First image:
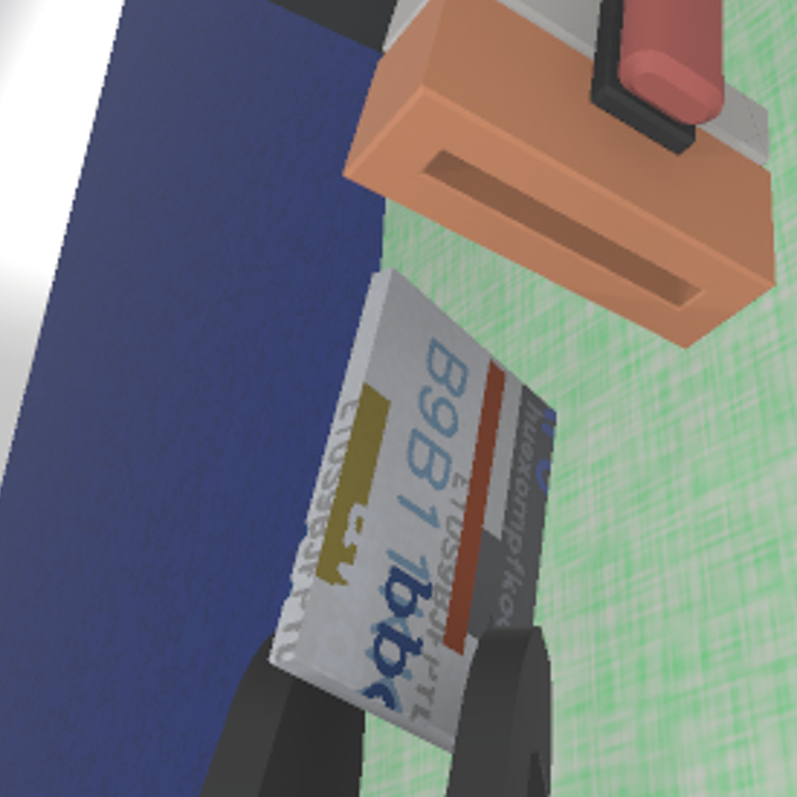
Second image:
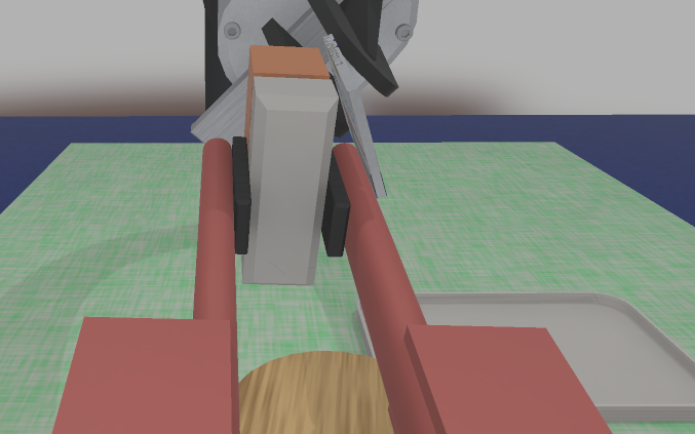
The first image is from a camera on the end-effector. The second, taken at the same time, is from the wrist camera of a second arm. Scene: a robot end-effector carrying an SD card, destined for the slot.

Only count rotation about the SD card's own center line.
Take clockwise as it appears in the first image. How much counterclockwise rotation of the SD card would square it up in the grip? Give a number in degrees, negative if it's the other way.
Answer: -28

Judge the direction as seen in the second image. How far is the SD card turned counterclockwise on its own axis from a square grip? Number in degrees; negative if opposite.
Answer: -28

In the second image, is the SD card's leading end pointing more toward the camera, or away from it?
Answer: Toward
